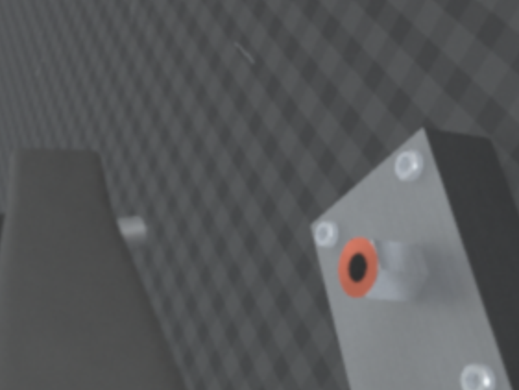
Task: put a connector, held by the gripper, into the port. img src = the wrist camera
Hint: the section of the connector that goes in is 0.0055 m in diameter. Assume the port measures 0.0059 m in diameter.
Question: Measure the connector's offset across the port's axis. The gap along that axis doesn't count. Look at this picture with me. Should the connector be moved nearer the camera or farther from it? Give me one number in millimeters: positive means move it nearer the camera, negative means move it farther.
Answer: +4.8 mm
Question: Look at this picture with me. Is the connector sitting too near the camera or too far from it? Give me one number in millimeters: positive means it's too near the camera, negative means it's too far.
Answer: -4.8 mm
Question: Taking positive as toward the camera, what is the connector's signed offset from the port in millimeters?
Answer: -4.8 mm
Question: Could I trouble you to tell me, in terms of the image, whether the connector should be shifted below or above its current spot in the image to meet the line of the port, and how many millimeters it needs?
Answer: Below, 2.7 mm
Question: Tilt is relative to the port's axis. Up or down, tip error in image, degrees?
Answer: Up 12°
